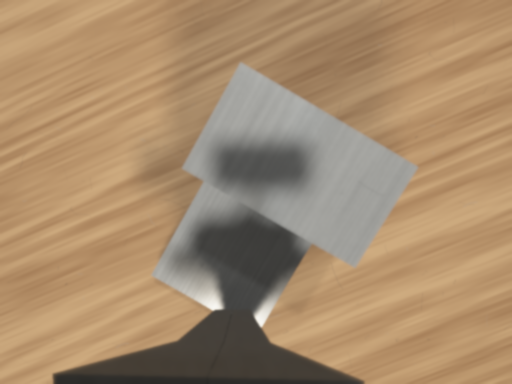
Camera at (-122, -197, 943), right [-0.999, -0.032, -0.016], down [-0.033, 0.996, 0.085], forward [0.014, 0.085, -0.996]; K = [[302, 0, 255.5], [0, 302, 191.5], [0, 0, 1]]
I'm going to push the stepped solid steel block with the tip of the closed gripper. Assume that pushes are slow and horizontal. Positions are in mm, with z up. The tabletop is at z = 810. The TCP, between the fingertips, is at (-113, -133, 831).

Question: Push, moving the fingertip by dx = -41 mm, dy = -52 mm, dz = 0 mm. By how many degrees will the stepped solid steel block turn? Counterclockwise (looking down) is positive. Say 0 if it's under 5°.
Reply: 29
